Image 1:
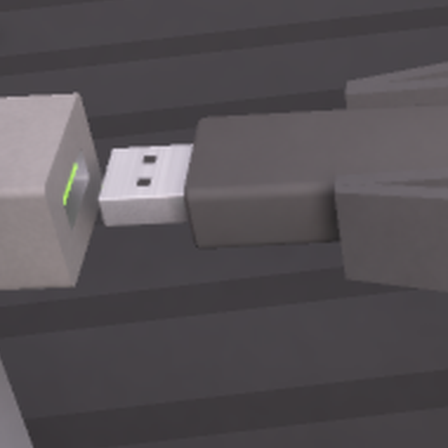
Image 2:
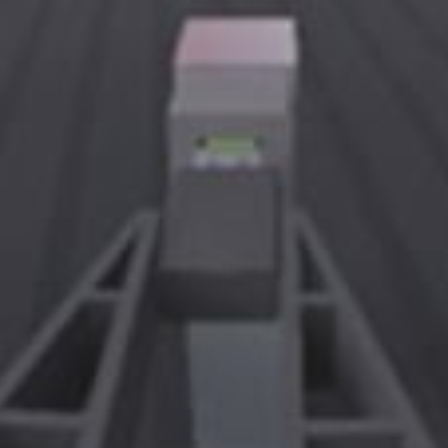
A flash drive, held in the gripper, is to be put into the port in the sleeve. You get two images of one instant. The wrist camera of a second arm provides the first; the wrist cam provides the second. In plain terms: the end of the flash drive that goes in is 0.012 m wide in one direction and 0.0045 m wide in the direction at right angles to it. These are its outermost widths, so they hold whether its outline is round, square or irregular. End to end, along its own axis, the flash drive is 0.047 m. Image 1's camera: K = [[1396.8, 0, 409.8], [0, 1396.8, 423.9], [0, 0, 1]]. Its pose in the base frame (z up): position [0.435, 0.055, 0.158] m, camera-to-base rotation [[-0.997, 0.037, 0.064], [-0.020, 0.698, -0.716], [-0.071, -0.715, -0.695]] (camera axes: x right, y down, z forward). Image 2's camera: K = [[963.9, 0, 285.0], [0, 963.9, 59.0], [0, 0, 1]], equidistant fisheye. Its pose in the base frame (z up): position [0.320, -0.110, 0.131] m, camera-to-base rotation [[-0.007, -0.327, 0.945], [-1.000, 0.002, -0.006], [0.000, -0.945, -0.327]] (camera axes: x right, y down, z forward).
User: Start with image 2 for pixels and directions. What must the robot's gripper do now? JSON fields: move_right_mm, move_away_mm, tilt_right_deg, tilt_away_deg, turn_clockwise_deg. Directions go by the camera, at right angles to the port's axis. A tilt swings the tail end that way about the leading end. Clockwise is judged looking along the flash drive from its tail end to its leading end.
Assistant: {"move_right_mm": 0.0, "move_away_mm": 0.0, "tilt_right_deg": -1, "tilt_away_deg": 0, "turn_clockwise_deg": 0}
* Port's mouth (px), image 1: (76, 188)
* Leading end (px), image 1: (108, 187)
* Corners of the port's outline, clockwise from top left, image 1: (80, 146), (89, 177), (71, 232), (62, 200)
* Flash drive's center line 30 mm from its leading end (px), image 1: (331, 175)
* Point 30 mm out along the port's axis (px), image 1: (298, 178)
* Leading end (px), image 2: (229, 159)
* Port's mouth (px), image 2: (230, 150)
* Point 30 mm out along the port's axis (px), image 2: (221, 225)
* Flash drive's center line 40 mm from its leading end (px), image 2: (220, 270)
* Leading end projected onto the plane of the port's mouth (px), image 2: (230, 150)
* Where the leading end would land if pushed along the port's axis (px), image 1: (76, 188)
